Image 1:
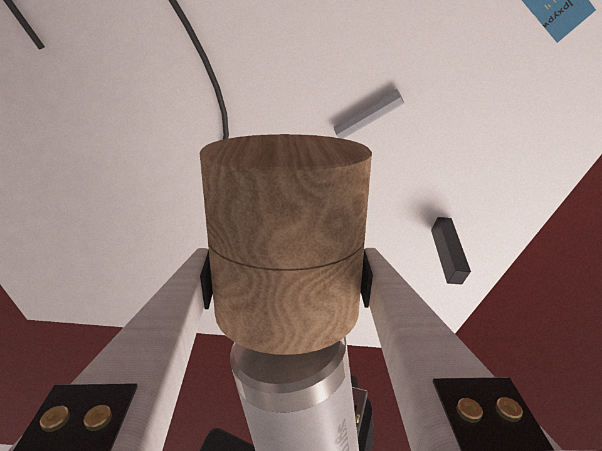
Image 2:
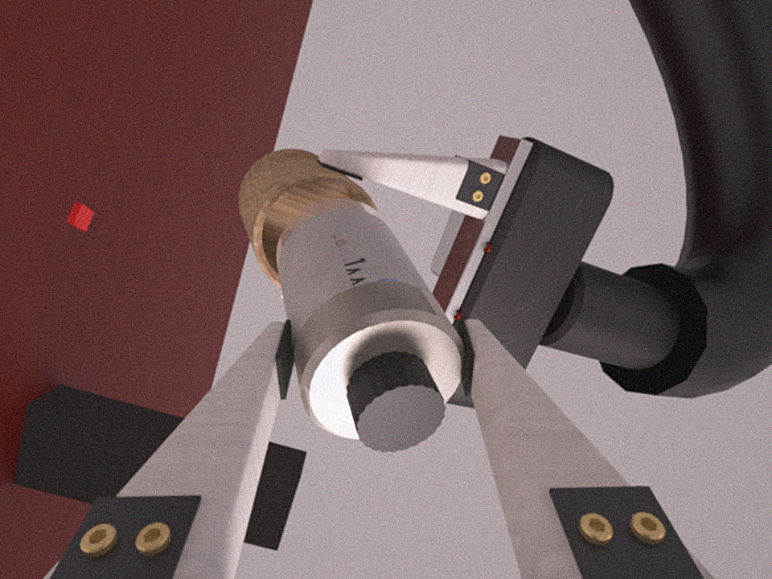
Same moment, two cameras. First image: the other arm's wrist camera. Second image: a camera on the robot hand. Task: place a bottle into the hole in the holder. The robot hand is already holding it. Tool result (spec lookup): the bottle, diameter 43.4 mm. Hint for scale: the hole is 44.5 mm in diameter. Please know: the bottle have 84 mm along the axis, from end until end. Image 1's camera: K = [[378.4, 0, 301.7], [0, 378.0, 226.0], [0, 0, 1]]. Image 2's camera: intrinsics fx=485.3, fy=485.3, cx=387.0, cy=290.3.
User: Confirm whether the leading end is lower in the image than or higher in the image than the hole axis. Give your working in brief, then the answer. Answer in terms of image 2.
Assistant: Leading end at (335, 251), hole at (320, 238)
Gap along the axis ≈ 14.1 mm
Pushed straight in, it lands at (326, 239)
Its miss has a component of 1.9 px toward the bottom of the picture
Scale that way ≈ 2.4 px/mm
Offset = 1.9 / 2.4 = 0.8 mm
Answer: Lower

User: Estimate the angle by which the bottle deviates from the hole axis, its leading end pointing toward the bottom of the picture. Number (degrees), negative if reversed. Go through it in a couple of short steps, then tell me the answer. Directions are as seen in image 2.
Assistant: Leading end at (335, 251)
50 mm back along its center line: (367, 331)
If it were straight, that would be at (382, 310)
The difference has a component of 18.9 px toward the bottom of the picture
At about 3.04 px/mm, that's 18.9 / 3.04 = 6.2 mm
Its back end leans asin(6.2 / 50) = 7° that way, so its leading end points toward the top of the picture
Answer: -7

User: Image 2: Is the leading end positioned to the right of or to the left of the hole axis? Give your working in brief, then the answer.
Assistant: Leading end at (335, 251), hole at (320, 238)
Gap along the axis ≈ 14.1 mm
Pushed straight in, it lands at (326, 239)
Its miss has a component of 5.8 px right
Scale that way ≈ 2.49 px/mm
Offset = 5.8 / 2.49 = 2.3 mm
Answer: Right

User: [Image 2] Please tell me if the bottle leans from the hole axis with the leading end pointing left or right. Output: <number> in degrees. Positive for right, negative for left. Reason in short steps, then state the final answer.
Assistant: Leading end at (335, 251)
50 mm back along its center line: (367, 331)
If it were straight, that would be at (382, 310)
The difference has a component of 14.8 px left
At about 3.34 px/mm, that's 14.8 / 3.34 = 4.4 mm
Its back end leans asin(4.4 / 50) = 5° that way, so its leading end points right
Answer: 5
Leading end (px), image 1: (287, 341)
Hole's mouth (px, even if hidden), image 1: (287, 305)
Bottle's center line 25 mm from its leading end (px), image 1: (296, 389)
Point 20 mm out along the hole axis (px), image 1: (287, 349)
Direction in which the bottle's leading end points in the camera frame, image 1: [-0.14, -0.90, -0.42]
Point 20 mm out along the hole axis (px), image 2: (333, 255)
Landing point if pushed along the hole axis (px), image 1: (286, 309)

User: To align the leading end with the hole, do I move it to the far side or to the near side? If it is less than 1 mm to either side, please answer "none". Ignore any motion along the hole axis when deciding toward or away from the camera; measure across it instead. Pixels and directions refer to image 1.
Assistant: Far side

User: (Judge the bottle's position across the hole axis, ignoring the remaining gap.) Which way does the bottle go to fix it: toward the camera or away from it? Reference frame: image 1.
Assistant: Away from the camera, 2.4 mm.
